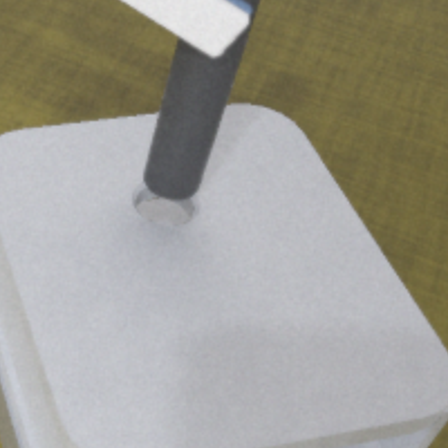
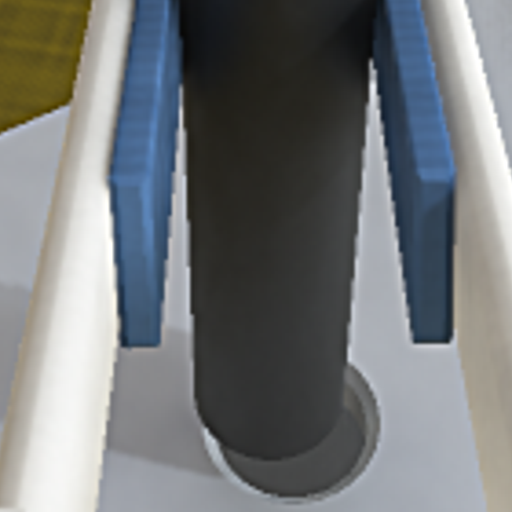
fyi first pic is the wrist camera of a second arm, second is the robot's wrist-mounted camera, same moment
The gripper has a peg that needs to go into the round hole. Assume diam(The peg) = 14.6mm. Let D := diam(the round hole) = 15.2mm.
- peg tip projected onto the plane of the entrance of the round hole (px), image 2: [269, 420]
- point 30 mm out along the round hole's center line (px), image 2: [286, 253]

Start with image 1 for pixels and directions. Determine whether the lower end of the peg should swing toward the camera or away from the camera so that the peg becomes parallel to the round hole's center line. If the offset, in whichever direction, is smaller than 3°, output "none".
none

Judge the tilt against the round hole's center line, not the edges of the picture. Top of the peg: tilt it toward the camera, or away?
Away
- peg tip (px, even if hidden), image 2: [268, 397]
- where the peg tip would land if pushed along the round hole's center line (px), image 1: [167, 195]
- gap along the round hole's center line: 4.6 mm

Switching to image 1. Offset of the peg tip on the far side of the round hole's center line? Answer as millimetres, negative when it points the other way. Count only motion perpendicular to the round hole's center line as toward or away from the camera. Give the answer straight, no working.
2.1

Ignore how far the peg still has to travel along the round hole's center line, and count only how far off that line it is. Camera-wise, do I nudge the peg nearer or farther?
nearer
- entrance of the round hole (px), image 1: [166, 201]
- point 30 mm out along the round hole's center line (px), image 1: [189, 110]
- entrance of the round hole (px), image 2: [290, 420]
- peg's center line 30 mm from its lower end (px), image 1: [197, 92]
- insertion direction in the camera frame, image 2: [0.06, 0.67, 0.74]
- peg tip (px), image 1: [170, 182]
